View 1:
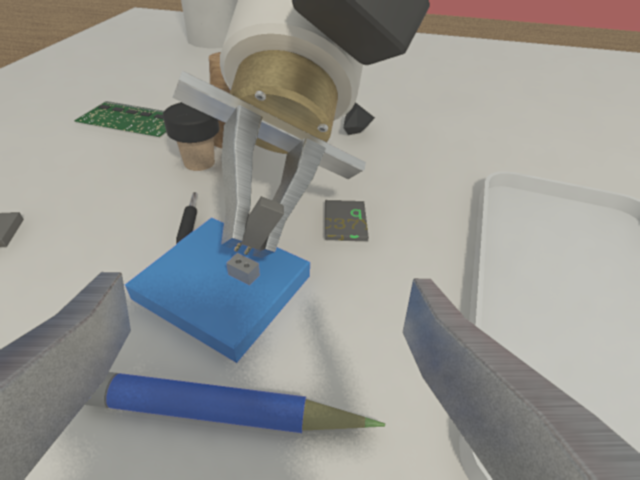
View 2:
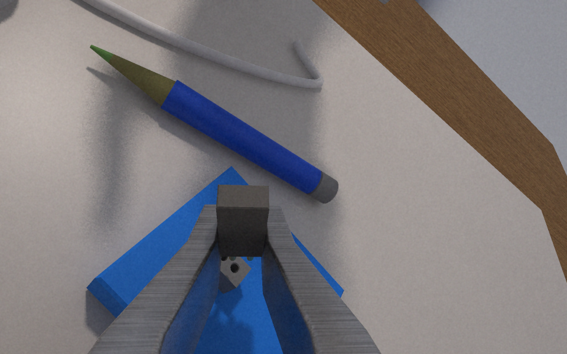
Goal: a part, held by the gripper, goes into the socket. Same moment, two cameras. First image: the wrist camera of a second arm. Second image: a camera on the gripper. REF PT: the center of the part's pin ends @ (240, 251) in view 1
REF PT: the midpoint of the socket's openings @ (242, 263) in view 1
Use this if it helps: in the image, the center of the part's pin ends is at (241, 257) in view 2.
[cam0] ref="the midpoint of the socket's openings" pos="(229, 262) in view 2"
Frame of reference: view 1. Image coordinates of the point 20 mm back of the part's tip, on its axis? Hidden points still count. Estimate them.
(259, 224)
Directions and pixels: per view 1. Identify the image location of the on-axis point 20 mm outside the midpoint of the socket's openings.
(238, 232)
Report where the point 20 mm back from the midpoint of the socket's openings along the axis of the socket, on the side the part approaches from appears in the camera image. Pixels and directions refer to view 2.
(265, 241)
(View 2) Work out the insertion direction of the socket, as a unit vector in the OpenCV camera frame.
[-0.58, 0.44, 0.68]
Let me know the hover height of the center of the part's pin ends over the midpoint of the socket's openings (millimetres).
7.1
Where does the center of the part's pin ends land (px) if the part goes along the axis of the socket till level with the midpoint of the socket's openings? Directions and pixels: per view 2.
(229, 264)
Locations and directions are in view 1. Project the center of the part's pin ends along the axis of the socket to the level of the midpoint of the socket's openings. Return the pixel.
(242, 262)
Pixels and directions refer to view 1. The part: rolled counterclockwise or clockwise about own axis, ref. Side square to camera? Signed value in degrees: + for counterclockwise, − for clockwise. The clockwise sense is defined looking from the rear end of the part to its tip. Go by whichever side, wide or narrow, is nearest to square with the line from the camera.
21.6
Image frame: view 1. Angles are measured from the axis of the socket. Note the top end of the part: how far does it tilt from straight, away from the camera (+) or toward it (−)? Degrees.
-7.8°
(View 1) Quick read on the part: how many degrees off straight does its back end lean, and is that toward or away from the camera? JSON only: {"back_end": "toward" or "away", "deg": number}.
{"back_end": "toward", "deg": 7.8}
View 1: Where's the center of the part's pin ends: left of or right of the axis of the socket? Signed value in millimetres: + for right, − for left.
-0.1
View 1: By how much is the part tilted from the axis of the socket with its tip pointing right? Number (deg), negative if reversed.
-28.6
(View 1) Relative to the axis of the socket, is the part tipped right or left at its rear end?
Right
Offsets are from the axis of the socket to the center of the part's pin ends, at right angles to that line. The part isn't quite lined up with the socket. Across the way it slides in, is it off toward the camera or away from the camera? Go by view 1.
away
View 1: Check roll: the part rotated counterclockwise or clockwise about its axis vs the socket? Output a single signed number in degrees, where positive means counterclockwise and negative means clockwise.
36.7
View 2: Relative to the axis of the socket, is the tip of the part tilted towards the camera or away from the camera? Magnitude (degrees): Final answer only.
22.5° away
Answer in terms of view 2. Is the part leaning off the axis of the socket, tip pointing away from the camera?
Yes
